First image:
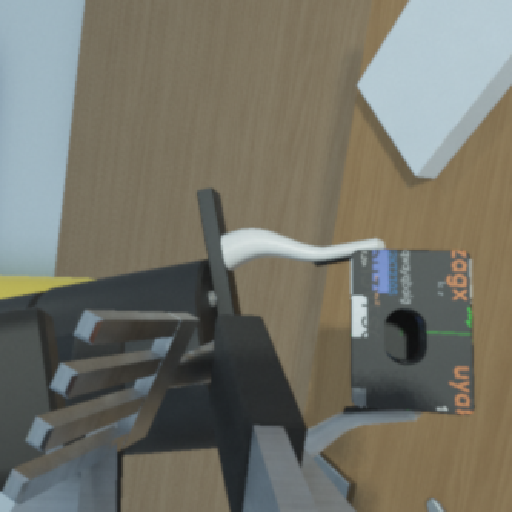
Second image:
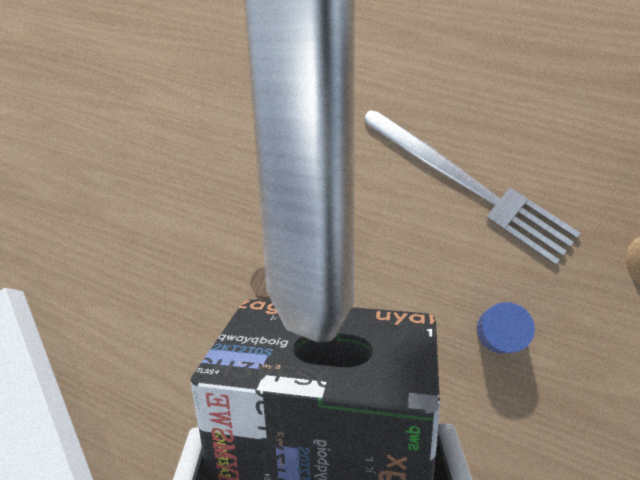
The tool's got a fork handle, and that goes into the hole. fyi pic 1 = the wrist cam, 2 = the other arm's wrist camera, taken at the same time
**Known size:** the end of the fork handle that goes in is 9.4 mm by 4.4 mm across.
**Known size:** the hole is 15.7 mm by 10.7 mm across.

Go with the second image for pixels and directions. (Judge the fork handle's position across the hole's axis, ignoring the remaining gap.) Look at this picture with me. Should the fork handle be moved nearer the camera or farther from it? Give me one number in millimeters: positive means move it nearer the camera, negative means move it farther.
-36.8 mm
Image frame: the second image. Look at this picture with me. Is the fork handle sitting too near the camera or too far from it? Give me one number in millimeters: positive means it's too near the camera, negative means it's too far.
+36.8 mm
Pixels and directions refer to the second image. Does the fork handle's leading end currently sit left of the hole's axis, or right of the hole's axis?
Left
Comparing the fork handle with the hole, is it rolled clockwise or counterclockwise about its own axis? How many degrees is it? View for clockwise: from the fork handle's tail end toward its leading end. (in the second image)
24° clockwise
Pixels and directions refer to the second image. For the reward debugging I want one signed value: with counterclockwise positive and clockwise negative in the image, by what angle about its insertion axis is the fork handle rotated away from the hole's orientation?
-24°
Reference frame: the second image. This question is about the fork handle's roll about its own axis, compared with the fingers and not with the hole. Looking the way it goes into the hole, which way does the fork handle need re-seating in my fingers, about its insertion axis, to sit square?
Counterclockwise
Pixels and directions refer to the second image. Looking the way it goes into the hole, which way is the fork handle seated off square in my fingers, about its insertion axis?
Clockwise
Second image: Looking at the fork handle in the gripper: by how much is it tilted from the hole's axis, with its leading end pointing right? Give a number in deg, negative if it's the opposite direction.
0
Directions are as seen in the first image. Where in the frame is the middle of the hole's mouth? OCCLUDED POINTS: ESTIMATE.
(405, 336)
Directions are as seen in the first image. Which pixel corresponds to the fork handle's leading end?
(253, 349)
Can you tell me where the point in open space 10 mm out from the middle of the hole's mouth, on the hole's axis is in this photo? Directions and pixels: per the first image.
(407, 337)
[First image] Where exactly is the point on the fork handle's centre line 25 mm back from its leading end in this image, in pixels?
(236, 354)
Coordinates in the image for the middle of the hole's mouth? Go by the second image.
(332, 348)
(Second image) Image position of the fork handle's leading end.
(310, 329)
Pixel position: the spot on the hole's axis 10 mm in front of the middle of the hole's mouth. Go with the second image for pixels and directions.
(331, 304)
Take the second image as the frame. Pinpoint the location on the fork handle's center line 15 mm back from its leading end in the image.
(304, 184)
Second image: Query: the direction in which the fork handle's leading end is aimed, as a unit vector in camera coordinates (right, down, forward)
[0.02, 0.92, 0.38]
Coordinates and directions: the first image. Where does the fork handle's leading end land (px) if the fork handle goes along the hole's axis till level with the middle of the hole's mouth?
(269, 345)
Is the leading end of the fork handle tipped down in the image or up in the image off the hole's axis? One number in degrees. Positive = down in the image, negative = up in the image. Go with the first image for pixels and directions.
0
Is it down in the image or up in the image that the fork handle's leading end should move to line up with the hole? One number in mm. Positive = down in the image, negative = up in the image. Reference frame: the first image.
-3.0
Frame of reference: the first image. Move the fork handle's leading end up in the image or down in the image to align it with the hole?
Up
